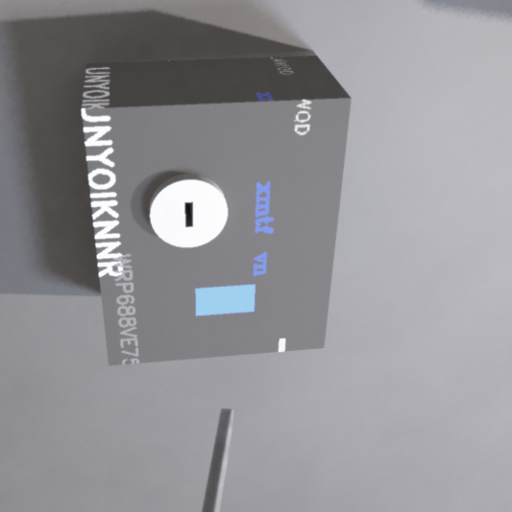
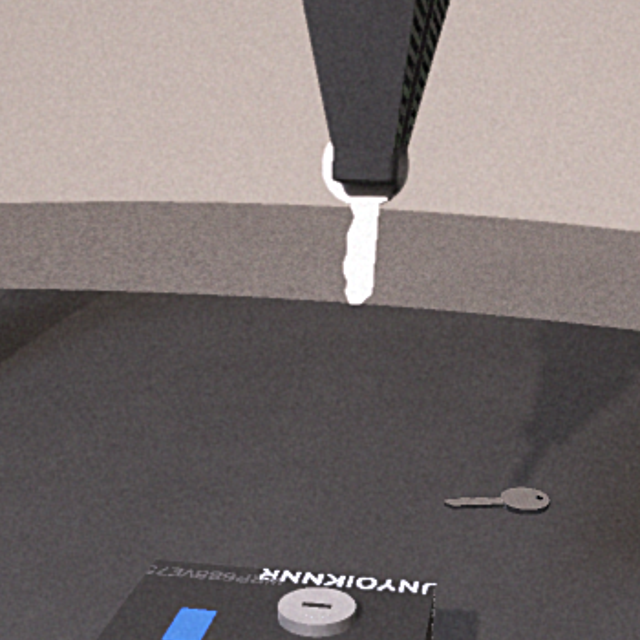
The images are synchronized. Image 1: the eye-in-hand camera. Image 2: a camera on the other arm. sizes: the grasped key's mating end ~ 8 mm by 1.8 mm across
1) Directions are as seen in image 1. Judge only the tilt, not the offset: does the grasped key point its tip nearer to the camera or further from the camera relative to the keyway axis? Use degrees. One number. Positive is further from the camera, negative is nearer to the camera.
2
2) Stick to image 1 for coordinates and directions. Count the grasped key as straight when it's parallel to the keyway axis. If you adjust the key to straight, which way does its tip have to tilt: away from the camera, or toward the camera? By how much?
Toward the camera, 2 degrees
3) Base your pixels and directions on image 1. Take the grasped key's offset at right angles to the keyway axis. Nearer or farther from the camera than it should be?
nearer
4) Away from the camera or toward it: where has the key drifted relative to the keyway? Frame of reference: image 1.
Toward it
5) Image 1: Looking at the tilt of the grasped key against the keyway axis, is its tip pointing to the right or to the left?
Right
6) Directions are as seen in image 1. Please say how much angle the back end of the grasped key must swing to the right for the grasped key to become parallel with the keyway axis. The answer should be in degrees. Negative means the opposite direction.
15
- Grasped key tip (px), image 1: [228, 413]
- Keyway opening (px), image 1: [189, 214]
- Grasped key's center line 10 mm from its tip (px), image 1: [220, 457]
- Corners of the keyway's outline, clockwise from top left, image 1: [184, 201], [193, 201], [193, 227], [185, 227]
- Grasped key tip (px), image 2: [355, 303]
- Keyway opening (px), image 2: [316, 605]
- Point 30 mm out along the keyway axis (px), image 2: [316, 510]
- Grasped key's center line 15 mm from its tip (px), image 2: [359, 246]
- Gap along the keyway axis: 88.5 mm
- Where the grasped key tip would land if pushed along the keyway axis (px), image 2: [349, 607]
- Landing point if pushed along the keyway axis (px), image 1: [186, 186]
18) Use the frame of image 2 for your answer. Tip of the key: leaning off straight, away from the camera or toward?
Toward
